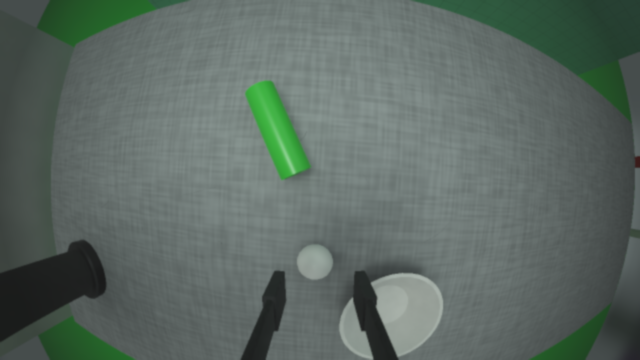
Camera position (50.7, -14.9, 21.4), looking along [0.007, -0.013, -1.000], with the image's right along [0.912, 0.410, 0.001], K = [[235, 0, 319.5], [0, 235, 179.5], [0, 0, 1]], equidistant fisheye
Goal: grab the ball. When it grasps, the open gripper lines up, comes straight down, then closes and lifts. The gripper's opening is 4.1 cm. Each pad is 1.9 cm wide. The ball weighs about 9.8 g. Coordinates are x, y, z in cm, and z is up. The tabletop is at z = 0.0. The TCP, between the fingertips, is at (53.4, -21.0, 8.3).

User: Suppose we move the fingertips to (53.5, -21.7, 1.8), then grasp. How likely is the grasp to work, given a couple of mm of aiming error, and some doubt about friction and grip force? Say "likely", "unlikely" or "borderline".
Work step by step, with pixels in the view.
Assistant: Open fingertips: (294, 260) and (341, 261)
Their height above the table: 1.8 cm
Way in: clear.
The fingers overlap it by 1.3 cm from their tips.
Width at the pads: 3.0 cm
Once gripped, the pads press on it about 10° from head-on.
Weight: about 9.8 g
Center of mass: (314, 261), 0.2 cm horizontally from the middle of where it's gripped
The pads can hold that.
Answer: likely

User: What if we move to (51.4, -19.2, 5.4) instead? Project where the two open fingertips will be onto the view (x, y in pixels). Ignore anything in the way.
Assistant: (274, 236) and (333, 237)

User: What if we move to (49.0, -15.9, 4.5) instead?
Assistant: (264, 179) and (320, 179)
